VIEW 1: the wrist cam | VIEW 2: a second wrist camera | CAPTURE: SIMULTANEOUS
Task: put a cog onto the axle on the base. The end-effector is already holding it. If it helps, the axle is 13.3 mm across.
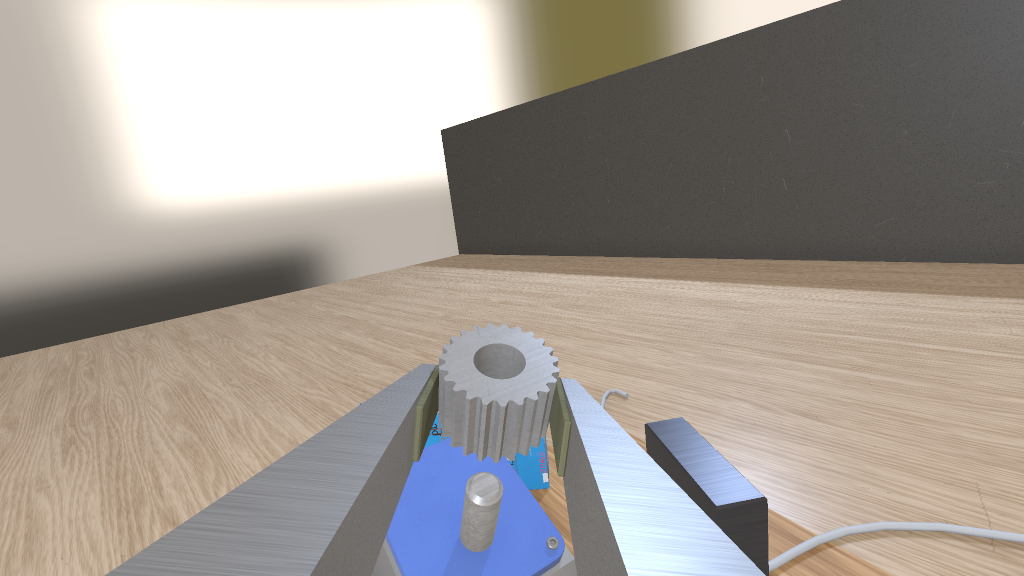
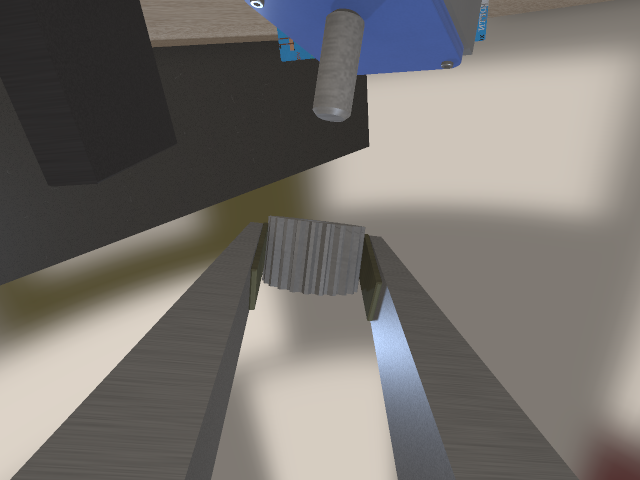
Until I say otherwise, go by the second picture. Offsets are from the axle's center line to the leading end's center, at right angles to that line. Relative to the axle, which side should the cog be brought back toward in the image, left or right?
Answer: Left
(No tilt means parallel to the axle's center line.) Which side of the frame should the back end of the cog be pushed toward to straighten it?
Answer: Left
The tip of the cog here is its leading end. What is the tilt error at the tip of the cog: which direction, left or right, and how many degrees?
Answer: Left, 2°
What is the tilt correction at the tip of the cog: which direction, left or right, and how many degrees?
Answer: Right, 2°
